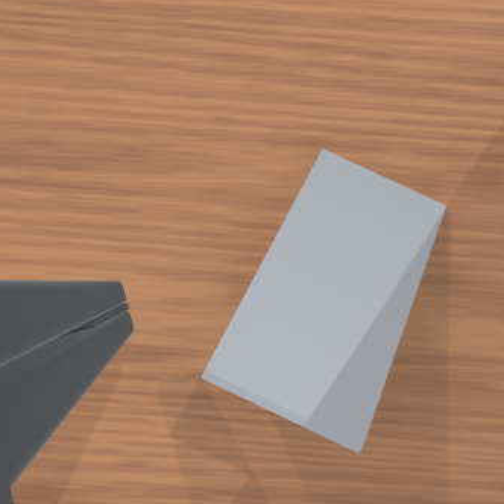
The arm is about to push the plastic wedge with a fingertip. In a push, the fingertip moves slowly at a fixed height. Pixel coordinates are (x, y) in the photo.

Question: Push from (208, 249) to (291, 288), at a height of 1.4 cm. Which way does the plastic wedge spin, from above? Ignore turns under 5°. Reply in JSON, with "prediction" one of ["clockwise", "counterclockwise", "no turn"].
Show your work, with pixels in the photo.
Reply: In the photo, it goes mostly right.
The center of mass is at (326, 307).
The push's line passes through the center of mass.
Pushing right, through the center of mass, slides it with almost no turn.
Answer: {"prediction": "no turn"}
